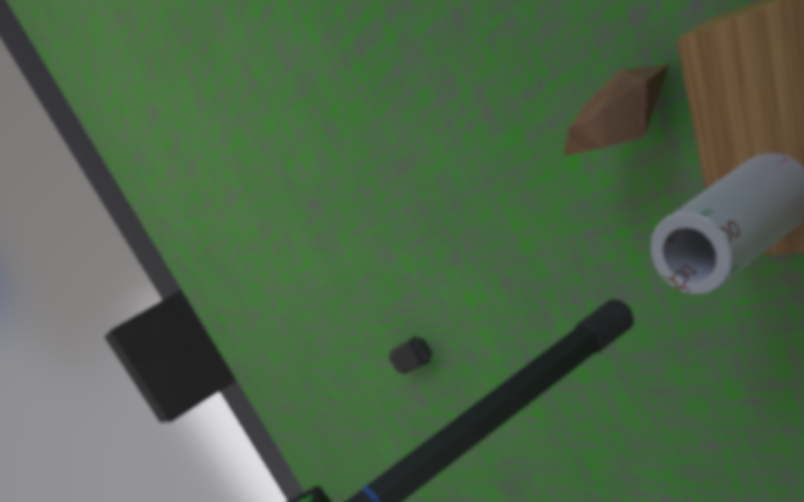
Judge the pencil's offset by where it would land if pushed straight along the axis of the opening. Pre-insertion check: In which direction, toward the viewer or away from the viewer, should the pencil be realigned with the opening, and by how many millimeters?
Away from the viewer, 3.4 mm

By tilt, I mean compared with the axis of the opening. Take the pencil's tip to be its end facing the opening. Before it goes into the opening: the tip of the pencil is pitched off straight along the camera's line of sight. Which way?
Toward the lens

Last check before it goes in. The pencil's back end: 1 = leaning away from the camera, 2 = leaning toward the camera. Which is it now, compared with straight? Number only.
1
